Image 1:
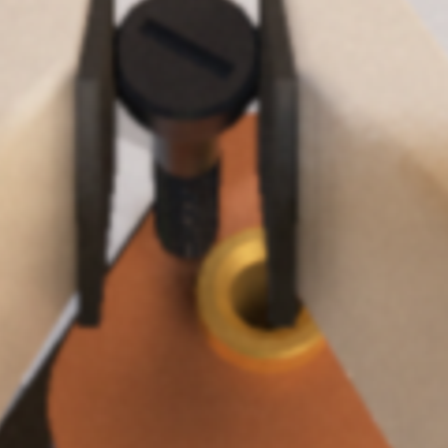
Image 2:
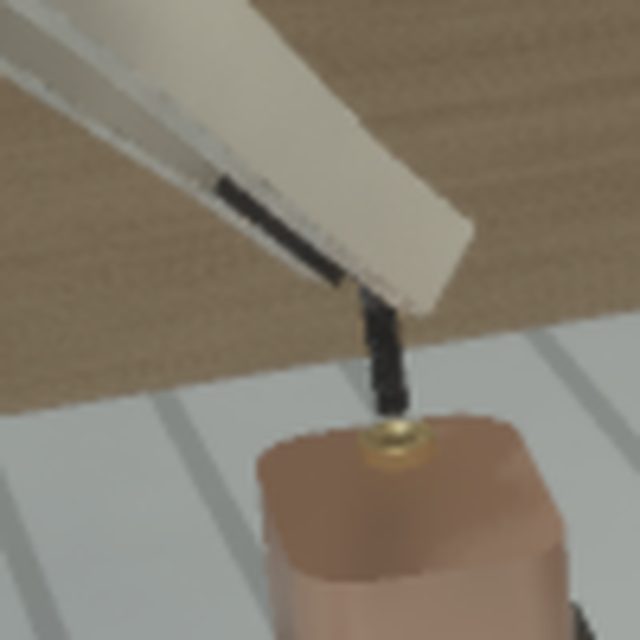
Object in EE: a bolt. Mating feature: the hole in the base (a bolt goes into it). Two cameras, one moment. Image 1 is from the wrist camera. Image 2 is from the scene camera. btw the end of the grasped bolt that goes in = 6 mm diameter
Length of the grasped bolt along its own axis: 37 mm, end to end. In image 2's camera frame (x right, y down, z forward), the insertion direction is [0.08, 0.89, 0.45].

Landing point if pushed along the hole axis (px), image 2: [393, 411]

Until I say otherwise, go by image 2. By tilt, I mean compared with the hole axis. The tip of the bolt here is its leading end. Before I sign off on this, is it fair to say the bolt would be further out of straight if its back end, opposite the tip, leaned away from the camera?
No

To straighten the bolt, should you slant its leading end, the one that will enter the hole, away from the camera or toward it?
toward
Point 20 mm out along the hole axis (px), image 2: [387, 318]
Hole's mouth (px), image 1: [268, 289]
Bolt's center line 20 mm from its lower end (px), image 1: [186, 141]
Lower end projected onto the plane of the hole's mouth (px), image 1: [186, 231]
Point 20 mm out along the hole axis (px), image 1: [276, 190]
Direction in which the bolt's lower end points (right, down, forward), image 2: [0.13, 0.86, 0.49]
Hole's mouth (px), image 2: [396, 433]
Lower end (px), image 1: [186, 230]

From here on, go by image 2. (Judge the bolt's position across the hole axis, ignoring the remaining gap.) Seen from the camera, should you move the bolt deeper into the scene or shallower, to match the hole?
Shallower
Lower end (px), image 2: [393, 410]
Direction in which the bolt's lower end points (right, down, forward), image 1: [0.00, 0.49, 0.87]
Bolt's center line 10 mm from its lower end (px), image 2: [385, 355]

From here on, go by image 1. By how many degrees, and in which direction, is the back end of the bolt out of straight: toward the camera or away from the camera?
4°, toward the camera

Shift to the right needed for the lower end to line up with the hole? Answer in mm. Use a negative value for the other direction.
7.6

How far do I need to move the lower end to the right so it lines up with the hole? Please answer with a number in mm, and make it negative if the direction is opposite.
7.6
